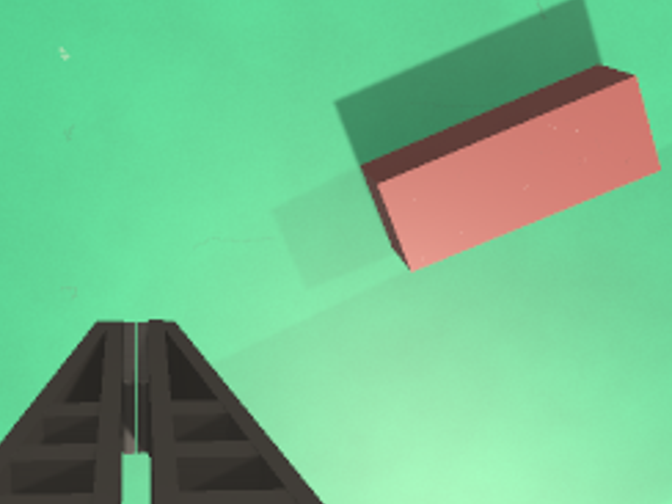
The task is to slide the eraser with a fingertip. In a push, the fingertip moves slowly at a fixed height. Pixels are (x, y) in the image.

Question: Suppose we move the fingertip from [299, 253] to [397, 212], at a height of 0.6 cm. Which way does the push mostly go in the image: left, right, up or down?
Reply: right

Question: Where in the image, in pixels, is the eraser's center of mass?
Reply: [505, 167]

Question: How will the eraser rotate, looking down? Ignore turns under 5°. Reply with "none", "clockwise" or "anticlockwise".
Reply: none
